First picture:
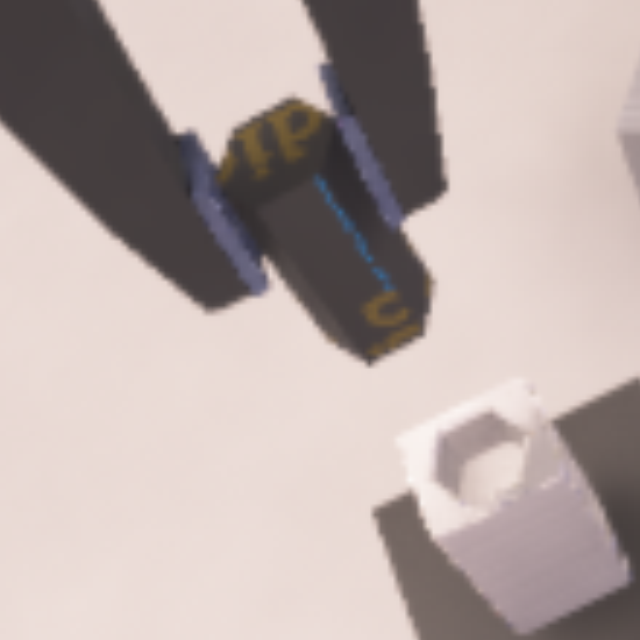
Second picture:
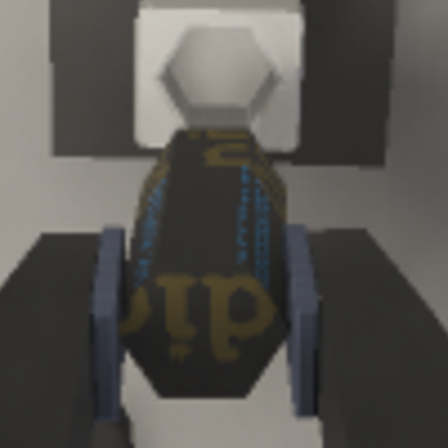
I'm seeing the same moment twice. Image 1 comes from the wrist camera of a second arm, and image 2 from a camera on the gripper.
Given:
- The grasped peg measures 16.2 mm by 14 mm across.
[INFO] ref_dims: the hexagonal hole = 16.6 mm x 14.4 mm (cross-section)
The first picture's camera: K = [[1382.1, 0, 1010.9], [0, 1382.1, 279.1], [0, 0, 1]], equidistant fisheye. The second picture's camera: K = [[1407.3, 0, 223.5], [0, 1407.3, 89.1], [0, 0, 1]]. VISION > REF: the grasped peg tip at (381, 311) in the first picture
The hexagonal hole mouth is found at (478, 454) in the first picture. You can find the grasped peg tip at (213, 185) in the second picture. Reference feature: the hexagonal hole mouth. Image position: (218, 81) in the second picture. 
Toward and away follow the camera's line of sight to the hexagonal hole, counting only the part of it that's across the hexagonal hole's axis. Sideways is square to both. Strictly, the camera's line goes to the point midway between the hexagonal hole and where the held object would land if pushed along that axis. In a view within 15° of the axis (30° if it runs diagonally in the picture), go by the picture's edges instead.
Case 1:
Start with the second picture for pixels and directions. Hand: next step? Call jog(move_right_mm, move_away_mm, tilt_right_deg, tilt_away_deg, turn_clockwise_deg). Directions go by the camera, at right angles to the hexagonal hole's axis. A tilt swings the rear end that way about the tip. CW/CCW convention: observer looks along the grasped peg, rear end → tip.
jog(0.0, 0.1, 1, -1, 2)
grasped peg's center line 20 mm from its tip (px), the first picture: (318, 218)
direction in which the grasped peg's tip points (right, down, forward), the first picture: [0.02, 0.56, 0.83]
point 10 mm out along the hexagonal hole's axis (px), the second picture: (217, 105)
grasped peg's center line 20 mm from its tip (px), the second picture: (206, 267)
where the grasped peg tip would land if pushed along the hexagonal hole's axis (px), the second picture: (219, 81)
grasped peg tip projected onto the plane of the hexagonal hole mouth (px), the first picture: (478, 454)
